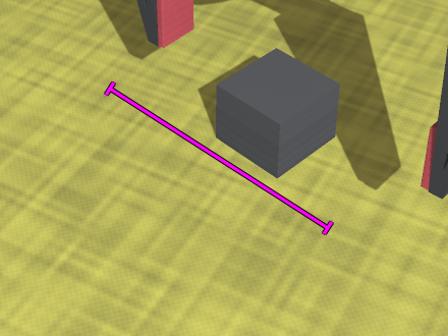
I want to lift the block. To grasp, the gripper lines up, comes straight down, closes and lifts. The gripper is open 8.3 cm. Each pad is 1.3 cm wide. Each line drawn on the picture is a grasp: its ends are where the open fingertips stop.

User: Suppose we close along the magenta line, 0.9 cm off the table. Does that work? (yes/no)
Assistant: no
